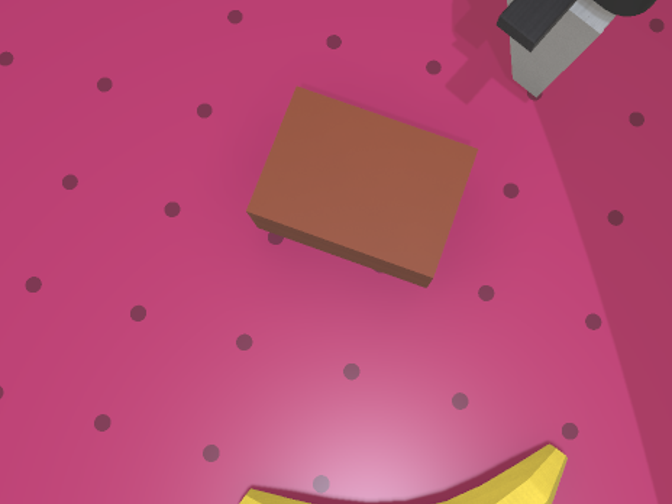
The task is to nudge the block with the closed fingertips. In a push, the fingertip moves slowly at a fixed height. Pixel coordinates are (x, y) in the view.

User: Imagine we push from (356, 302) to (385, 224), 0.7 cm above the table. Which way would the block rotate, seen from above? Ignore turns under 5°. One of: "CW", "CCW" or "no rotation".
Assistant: CCW
